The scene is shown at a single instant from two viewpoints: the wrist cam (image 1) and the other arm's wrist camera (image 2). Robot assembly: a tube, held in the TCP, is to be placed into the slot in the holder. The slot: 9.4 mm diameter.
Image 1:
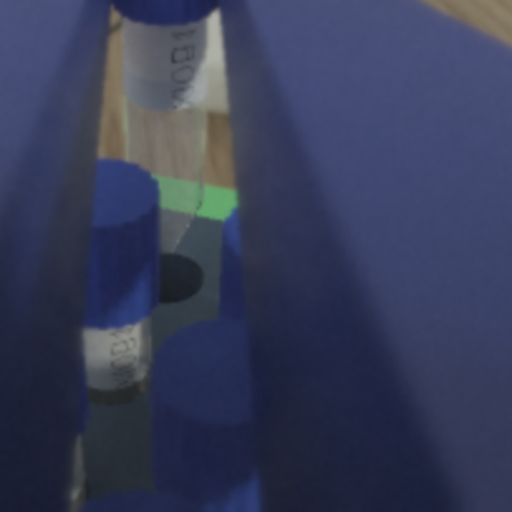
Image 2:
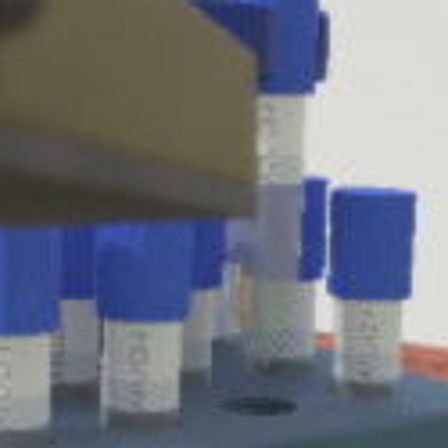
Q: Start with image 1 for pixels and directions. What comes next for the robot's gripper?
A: It's lined up and straight, so slide it straight in.
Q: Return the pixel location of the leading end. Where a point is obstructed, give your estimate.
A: (165, 247)
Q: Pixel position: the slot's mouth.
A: (165, 277)
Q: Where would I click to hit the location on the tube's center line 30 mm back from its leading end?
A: (165, 24)
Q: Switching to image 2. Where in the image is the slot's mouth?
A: (258, 406)
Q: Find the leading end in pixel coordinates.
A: (259, 366)
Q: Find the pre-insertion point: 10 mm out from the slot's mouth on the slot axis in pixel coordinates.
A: (261, 324)
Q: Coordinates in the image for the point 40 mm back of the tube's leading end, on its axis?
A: (271, 25)
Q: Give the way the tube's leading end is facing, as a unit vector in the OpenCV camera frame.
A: [-0.05, 0.97, 0.22]
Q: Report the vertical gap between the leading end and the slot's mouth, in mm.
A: 4.9 mm
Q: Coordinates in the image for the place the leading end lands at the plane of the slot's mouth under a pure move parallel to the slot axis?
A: (258, 406)
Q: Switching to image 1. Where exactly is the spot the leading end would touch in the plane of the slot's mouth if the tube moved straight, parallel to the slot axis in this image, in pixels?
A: (165, 277)
